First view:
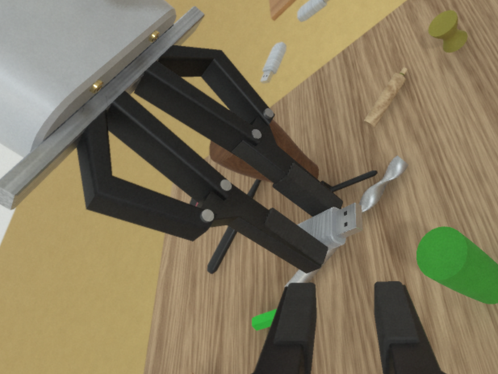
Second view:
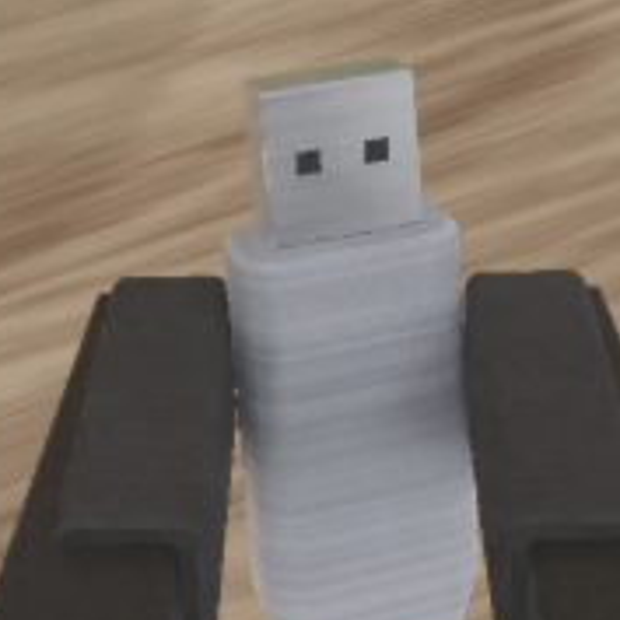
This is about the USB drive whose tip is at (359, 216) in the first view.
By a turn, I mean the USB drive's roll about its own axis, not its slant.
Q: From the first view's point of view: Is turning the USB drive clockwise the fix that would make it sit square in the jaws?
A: Yes
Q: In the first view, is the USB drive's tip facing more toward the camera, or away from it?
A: Toward
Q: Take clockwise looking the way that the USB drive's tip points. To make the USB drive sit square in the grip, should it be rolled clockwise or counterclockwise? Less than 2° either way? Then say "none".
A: Counterclockwise
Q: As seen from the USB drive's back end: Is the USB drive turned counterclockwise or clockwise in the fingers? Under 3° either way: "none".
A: Clockwise
